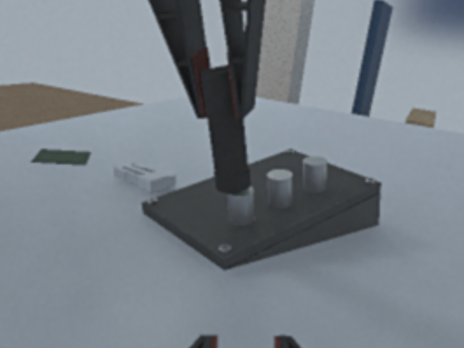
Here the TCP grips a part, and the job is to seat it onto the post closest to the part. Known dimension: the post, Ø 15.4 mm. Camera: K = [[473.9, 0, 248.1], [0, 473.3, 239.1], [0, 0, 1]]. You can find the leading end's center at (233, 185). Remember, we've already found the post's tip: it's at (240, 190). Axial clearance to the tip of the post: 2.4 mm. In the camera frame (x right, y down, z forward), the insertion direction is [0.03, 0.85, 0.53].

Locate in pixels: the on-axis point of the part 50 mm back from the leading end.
(223, 99)

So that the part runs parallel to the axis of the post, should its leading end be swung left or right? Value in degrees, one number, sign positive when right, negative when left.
-3

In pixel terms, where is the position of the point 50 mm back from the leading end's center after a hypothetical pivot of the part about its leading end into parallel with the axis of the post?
(228, 98)

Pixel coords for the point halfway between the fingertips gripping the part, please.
(226, 113)

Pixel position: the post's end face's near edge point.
(240, 196)

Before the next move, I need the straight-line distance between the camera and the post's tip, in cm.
27.6 cm

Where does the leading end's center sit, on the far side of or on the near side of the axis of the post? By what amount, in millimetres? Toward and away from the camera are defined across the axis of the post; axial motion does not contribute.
Hard to tell from this view: somewhere between 5.0 mm to the near side and 5.0 mm to the far side. I'd look again from closer, or from another side.

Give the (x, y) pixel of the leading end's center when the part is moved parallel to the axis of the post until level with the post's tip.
(233, 189)

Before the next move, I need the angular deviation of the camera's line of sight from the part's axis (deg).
64°
